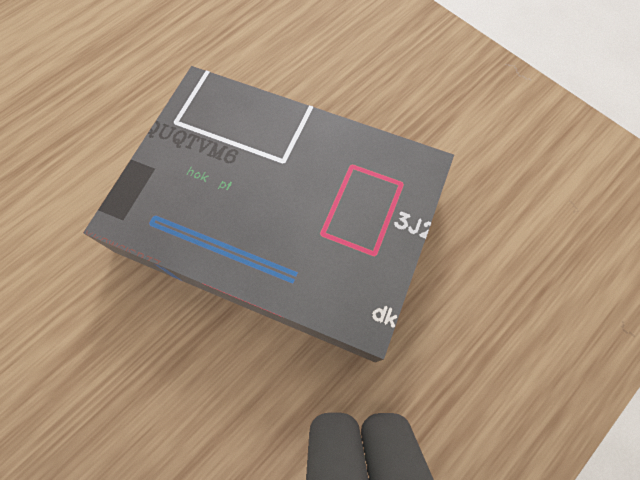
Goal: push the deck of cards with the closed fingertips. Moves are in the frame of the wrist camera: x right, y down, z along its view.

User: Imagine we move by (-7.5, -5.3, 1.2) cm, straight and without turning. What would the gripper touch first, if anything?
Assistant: The deck of cards

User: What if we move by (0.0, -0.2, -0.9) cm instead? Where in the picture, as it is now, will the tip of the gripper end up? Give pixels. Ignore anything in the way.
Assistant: (363, 437)
